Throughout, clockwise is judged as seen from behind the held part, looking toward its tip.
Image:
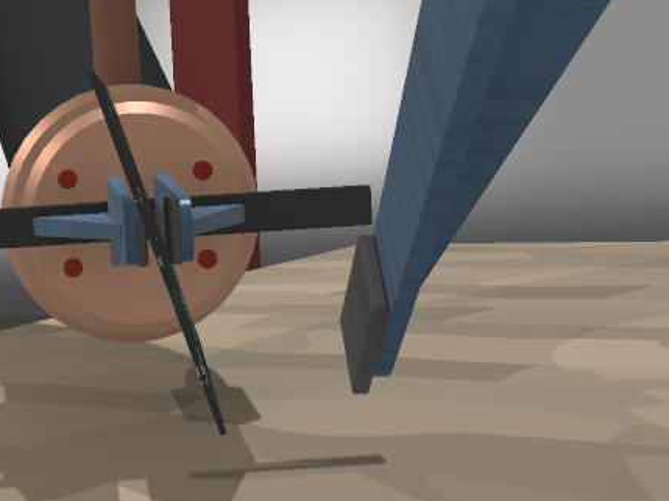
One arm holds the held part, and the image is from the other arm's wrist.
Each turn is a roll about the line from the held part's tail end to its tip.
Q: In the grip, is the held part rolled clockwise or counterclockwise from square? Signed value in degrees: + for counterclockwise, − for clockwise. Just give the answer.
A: -17
